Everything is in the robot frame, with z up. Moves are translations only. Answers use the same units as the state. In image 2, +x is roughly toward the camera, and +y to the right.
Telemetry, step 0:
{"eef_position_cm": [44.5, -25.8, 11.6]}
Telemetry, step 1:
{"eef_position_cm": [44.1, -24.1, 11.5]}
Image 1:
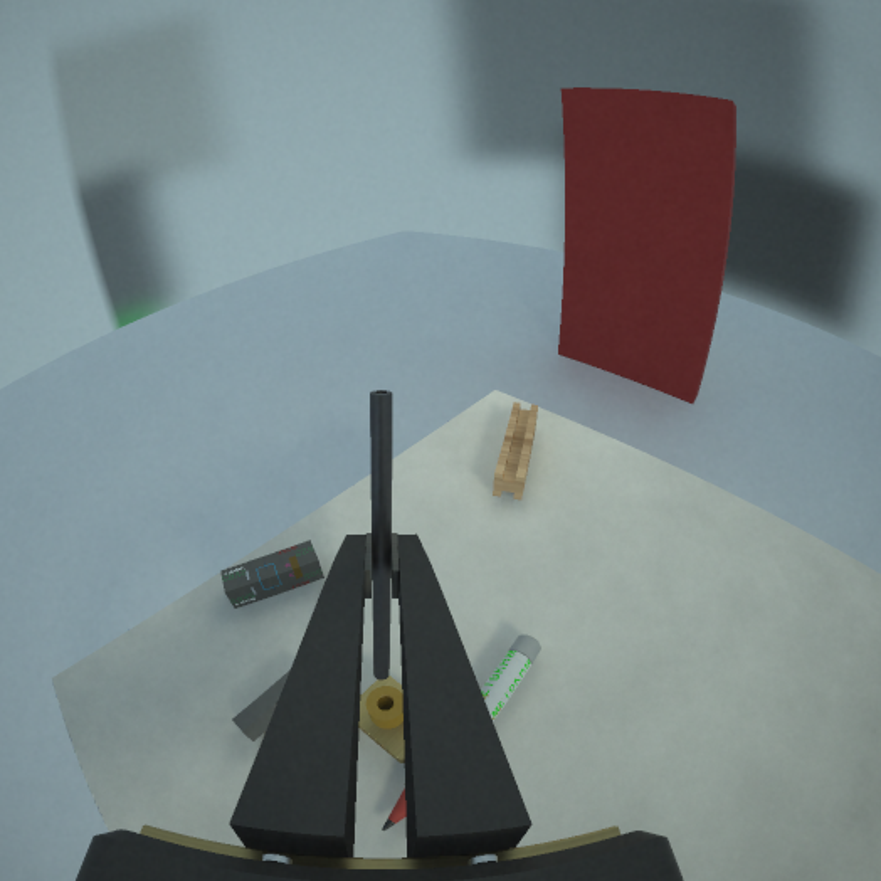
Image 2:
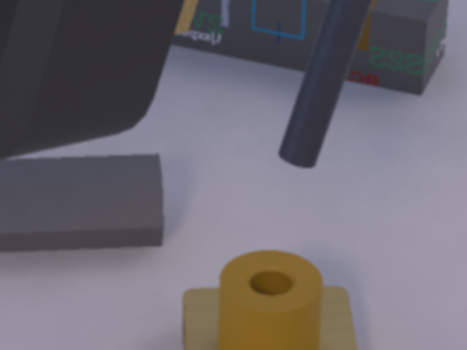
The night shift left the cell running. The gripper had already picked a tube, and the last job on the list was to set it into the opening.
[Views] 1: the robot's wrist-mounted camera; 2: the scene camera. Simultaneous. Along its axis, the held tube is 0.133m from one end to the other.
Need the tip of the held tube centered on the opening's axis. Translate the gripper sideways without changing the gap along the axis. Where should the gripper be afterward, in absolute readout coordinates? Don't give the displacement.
[44.4, -24.5, 11.5]
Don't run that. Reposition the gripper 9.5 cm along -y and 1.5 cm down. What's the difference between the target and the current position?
[0.0, -9.5, -1.5]
